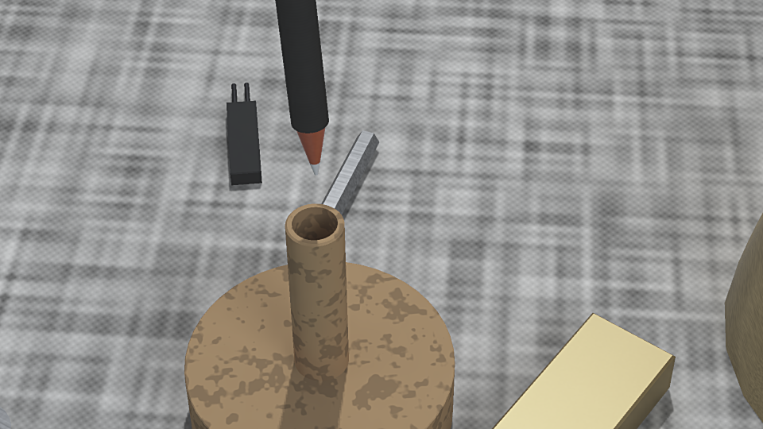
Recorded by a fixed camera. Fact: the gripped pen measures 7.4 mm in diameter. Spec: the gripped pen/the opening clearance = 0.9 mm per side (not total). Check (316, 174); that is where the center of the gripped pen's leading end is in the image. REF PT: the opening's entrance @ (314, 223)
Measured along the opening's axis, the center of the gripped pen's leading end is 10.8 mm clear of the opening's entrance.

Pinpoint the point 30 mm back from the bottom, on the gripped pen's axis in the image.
(301, 48)

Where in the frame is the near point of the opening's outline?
(315, 240)

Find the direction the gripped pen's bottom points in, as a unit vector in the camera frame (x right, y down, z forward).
[0.07, 0.77, 0.64]

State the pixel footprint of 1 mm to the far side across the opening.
3.6

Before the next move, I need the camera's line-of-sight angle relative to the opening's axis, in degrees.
43.9 degrees

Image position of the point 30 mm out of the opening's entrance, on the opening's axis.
(309, 113)

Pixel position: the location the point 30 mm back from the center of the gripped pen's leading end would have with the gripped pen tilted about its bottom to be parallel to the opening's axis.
(310, 58)

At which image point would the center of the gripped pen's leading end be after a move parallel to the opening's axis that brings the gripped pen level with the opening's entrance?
(318, 212)

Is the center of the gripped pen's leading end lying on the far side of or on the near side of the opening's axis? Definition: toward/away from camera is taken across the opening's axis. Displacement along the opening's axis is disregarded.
Far side

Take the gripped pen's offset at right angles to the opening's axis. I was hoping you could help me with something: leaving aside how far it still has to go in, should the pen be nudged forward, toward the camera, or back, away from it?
forward

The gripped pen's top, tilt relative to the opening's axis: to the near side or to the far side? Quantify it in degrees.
Far side, 6.3 degrees

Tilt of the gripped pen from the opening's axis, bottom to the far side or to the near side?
Near side

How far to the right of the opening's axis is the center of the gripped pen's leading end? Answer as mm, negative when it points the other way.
0.8

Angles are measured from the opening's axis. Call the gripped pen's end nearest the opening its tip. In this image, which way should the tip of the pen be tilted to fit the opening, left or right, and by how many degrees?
Left, 3.1 degrees

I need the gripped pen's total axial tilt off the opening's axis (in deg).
7.0 degrees
